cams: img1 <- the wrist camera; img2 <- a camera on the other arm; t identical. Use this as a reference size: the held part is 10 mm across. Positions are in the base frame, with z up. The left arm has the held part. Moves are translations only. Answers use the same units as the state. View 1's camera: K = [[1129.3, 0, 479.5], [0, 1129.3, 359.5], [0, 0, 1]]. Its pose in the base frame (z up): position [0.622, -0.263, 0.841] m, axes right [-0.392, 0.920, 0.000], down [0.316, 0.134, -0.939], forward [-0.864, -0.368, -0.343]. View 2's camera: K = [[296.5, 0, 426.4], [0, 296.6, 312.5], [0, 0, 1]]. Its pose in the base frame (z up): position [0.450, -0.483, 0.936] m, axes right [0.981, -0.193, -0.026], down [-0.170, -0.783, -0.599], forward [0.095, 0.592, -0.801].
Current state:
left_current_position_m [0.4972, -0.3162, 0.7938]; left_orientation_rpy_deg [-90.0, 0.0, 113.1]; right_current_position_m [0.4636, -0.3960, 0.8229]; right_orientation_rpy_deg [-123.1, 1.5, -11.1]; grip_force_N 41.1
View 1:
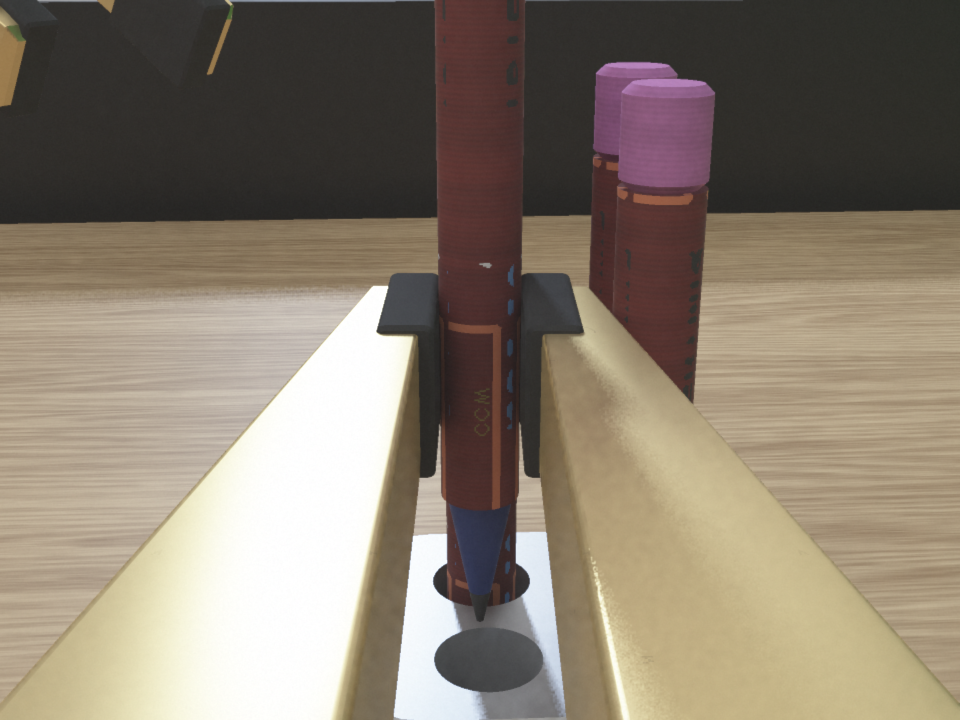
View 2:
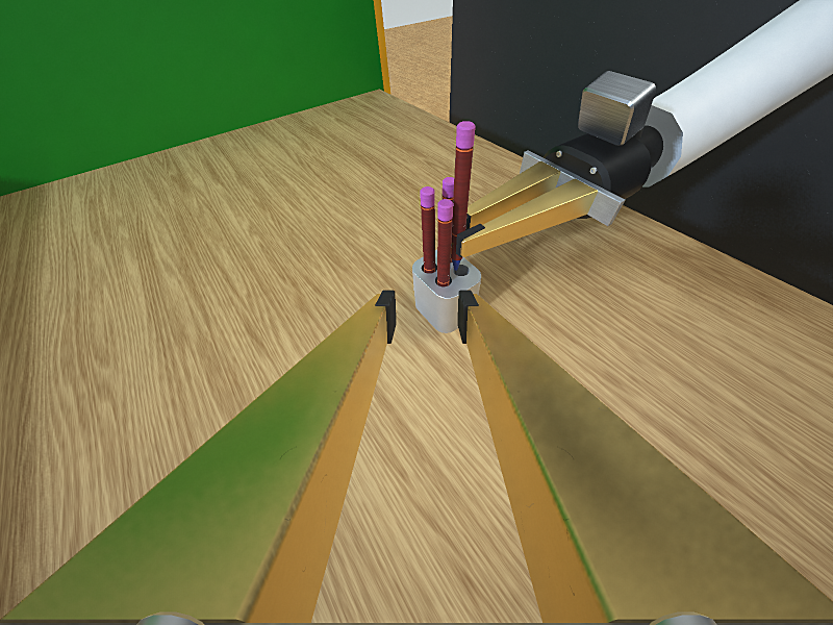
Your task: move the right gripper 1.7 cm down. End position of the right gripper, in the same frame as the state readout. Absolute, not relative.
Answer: [0.4636, -0.3960, 0.8059]
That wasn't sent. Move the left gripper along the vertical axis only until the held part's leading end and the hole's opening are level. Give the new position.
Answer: [0.4972, -0.3162, 0.7924]
